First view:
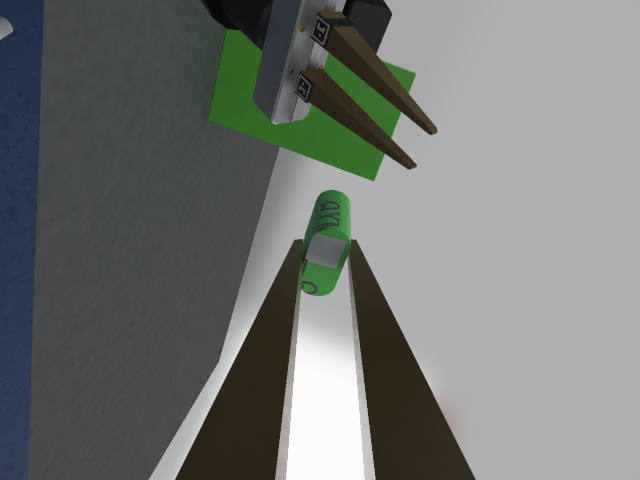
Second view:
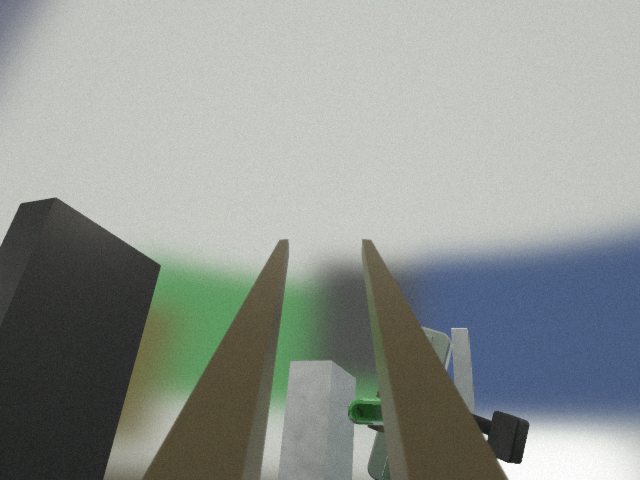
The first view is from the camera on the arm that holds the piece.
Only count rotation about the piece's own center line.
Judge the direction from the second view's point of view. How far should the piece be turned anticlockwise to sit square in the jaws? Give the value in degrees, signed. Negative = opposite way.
-16
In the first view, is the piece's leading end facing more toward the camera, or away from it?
Away
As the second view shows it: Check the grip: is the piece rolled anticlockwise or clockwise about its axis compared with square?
Anticlockwise
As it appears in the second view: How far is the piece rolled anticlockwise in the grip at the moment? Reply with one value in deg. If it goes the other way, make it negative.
+16
